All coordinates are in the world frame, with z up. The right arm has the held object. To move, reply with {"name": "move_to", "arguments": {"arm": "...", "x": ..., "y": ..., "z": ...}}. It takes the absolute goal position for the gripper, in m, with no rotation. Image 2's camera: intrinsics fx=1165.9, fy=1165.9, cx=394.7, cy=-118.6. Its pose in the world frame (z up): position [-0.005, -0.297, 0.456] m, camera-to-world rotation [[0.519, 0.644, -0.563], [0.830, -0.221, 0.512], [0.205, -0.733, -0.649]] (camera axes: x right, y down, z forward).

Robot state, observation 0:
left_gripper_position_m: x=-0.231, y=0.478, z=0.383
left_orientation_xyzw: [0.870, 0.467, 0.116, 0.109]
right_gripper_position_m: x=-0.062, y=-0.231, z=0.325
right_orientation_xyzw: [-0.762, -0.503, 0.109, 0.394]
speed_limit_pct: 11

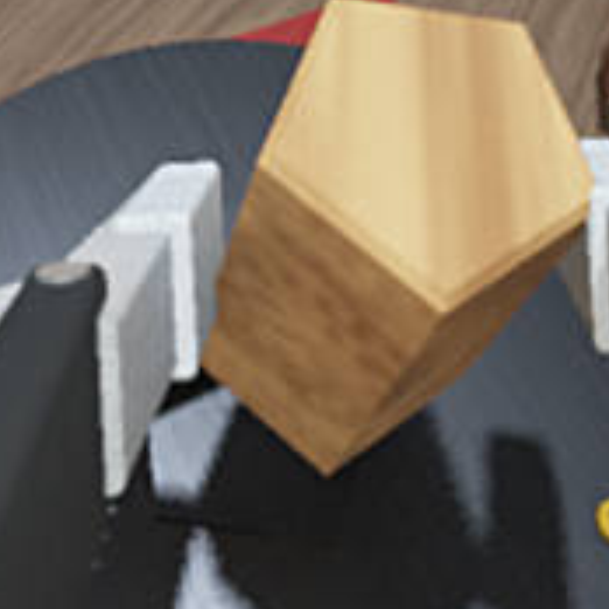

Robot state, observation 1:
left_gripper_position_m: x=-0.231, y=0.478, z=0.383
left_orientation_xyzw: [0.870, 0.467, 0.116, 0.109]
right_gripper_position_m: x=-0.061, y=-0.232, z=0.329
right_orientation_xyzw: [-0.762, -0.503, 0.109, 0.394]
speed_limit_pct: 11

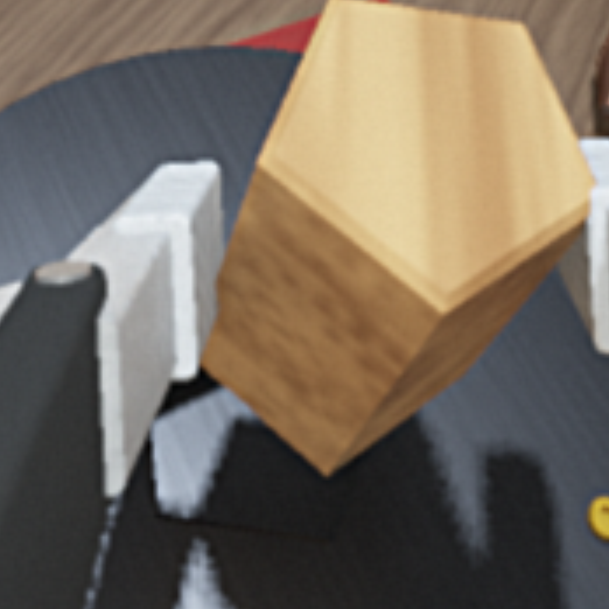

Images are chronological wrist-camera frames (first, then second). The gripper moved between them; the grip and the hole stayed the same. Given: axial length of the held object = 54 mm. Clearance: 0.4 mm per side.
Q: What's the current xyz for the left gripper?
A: x=-0.231, y=0.478, z=0.383

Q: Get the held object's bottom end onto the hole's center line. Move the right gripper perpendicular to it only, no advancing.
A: {"name": "move_to", "arguments": {"arm": "right", "x": -0.063, "y": -0.238, "z": 0.329}}

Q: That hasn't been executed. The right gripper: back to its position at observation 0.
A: {"name": "move_to", "arguments": {"arm": "right", "x": -0.062, "y": -0.231, "z": 0.325}}
